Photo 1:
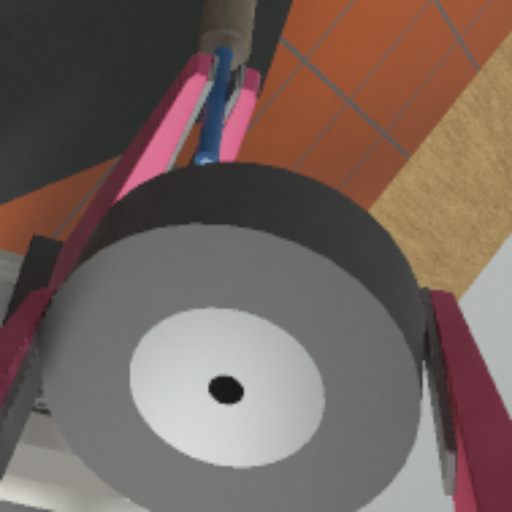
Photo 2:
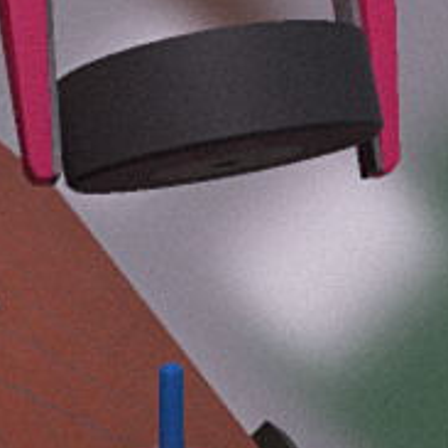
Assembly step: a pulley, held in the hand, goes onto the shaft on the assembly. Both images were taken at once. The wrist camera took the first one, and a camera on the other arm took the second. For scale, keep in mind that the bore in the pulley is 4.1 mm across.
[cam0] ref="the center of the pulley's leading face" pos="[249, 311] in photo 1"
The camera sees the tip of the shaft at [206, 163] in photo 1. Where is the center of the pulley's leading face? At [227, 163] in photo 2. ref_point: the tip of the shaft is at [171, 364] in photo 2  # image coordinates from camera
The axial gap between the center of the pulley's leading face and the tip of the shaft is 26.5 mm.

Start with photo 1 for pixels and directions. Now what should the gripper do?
Tilt the pulley's back end 8 degrees right and 10 degrees away from the camera, pivoting on its leading end. Move the pulley 0.79 cm left and 0.11 cm away from the camera. Then slide it straight on.
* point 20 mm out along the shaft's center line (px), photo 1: [190, 270]
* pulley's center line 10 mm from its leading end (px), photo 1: [232, 369]
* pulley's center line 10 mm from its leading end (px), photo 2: [213, 92]
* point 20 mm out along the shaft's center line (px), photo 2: [171, 213]
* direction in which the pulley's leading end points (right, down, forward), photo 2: [0.19, 0.98, -0.11]
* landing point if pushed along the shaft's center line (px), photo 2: [227, 358]
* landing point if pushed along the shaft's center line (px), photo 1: [261, 163]
